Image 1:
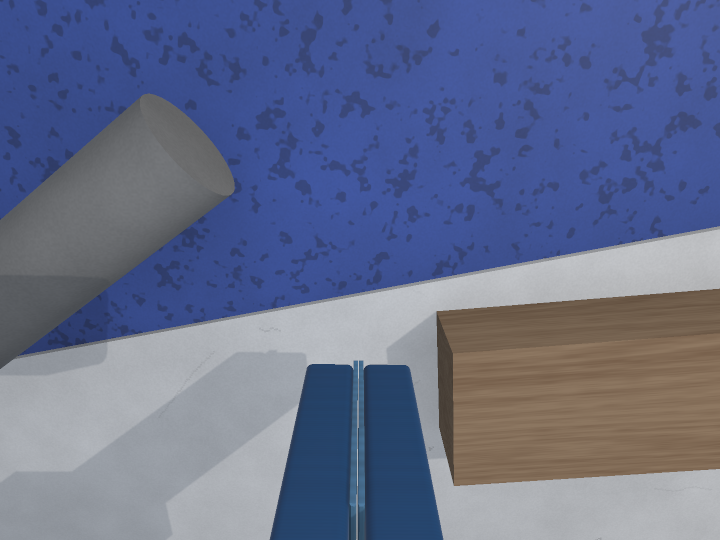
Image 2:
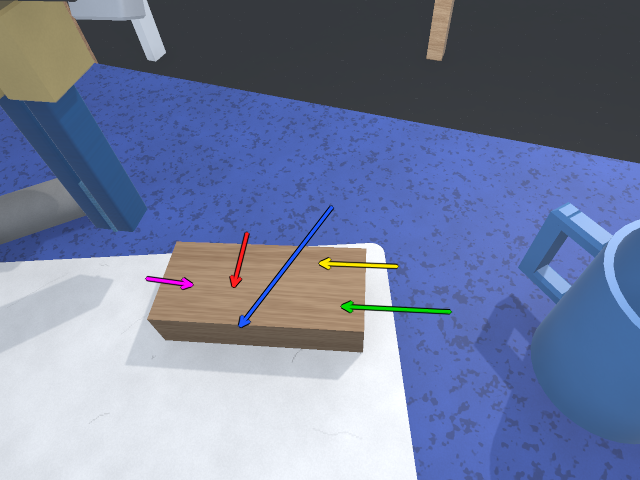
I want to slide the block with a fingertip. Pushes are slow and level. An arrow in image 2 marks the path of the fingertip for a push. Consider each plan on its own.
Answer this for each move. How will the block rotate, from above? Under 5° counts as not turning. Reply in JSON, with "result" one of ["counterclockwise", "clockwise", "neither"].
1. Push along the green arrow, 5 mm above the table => {"result": "neither"}
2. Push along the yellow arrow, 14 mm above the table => {"result": "counterclockwise"}
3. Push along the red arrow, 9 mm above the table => {"result": "counterclockwise"}
